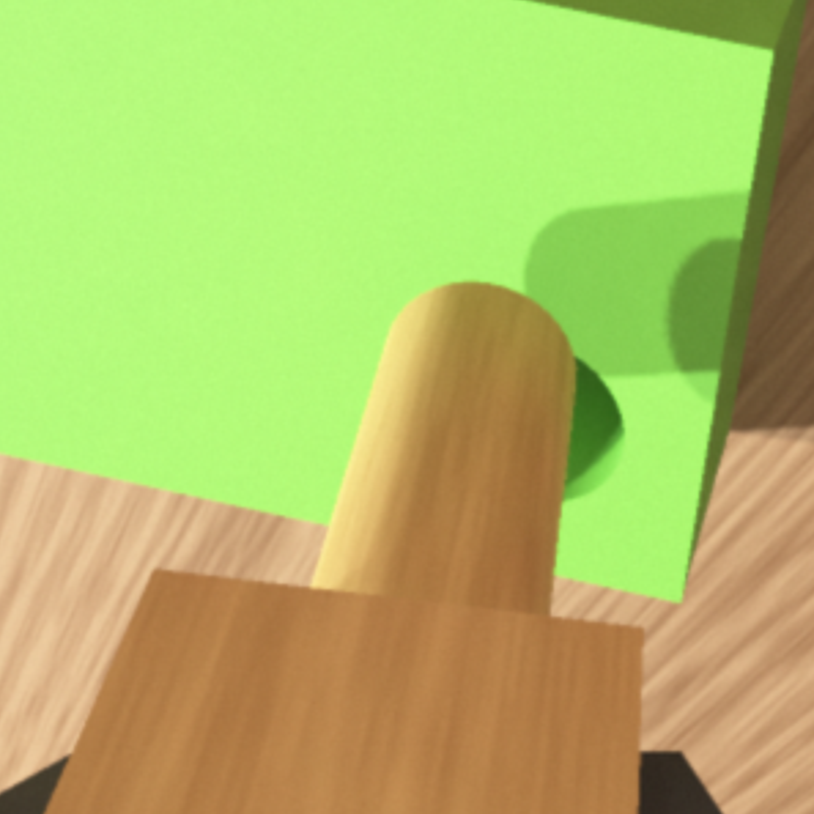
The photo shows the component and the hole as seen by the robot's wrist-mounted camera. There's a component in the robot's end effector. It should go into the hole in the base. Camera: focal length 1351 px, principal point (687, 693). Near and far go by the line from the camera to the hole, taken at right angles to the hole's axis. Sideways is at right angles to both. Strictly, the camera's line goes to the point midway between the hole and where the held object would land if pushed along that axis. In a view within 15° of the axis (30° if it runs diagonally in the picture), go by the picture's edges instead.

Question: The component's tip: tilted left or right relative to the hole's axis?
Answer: Left

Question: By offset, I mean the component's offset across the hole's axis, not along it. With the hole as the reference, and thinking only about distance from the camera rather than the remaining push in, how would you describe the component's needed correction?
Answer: Further from the camera
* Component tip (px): (481, 369)
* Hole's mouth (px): (531, 423)
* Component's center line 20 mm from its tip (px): (438, 579)
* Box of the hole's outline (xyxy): [439, 337, 624, 501]
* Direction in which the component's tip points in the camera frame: [0.00, -0.70, 0.71]
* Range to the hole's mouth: 9.6 cm
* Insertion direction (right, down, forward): [0.18, -0.69, 0.70]
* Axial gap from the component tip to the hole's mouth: 0.0077 m
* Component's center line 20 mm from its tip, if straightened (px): (368, 574)
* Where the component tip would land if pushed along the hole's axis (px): (515, 307)
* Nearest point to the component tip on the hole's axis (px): (500, 488)
